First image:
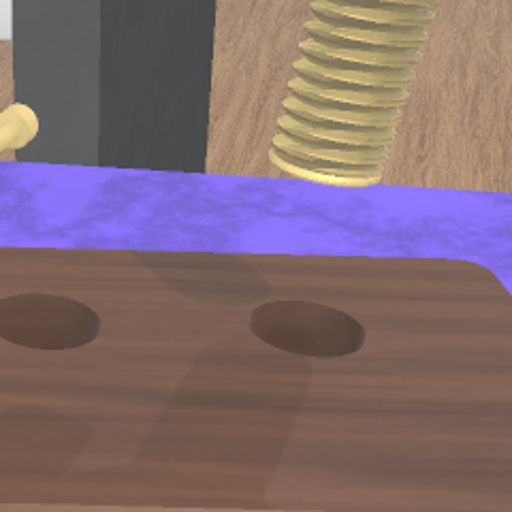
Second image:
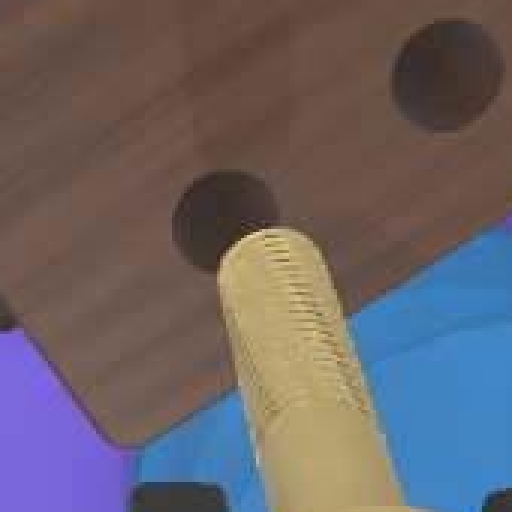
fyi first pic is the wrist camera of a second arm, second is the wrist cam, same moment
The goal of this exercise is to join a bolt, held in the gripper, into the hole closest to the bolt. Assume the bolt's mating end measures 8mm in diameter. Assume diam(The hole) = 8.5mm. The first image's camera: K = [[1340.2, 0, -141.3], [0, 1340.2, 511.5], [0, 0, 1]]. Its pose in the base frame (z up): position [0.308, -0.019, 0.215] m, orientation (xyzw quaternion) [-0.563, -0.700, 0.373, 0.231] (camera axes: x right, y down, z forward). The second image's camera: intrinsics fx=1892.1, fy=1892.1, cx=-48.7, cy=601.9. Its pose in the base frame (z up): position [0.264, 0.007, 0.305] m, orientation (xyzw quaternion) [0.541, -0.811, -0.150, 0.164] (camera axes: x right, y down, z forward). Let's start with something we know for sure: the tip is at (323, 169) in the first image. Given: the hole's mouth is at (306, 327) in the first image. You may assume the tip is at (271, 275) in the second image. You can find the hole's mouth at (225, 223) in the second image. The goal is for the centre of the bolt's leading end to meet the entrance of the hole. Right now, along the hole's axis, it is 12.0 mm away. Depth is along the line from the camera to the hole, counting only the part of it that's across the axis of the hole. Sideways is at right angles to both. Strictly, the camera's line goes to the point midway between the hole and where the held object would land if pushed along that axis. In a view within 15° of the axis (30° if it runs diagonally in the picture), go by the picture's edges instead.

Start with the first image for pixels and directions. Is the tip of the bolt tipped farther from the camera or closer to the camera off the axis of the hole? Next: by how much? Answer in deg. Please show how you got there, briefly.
If it were straight, the bolt would be seen about 69° from end-on
It's seen about 75° from end-on
Its back end leans 75 - 69 = 6° farther from the camera, so its tip points closer to the camera
Answer: 6° closer
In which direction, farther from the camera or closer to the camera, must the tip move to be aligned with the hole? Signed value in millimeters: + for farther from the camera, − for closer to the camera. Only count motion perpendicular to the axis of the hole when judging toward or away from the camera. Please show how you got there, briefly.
The first image: tip at (323, 169), hole at (306, 327)
The second image: tip at (271, 275), hole at (225, 223)
Let g be the gap along the axis, d the offset away from the first image's camera, and s the offset to the right in the first image
s ≈ -1.5 mm
In the first image it looks 10.8 mm out along the axis: 0.89 g + 0.45 d = 10.8
In the second image it looks 4.8 mm out along the axis: 0.36 g + 0.92 d - 0.18 s = 4.8
Solving: g = 12.0 mm, d = 0.2 mm
Answer: -0.2
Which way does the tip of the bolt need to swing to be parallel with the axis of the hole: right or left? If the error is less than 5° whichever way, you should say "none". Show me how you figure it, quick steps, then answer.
Tip at (323, 169)
10 mm back along its center line: (369, 19)
If it were straight, that would be at (359, 21)
The difference has a component of 9.1 px right
At about 16.12 px/mm, that's 9.1 / 16.12 = 0.6 mm
Its back end leans asin(0.6 / 10) = 3° that way, so its tip points left
Answer: none
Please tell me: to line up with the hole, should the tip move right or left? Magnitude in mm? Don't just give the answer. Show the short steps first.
Tip at (323, 169), hole at (306, 327)
Gap along the axis ≈ 12.0 mm
Pushed straight in, it lands at (285, 322)
Its miss has a component of 21.6 px left
Scale that way ≈ 14.03 px/mm
Offset = 21.6 / 14.03 = 1.5 mm
Answer: 1.5 mm right
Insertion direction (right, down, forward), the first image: [-0.02, 0.80, 0.60]
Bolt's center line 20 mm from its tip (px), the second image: (310, 417)
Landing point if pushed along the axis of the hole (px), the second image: (245, 221)
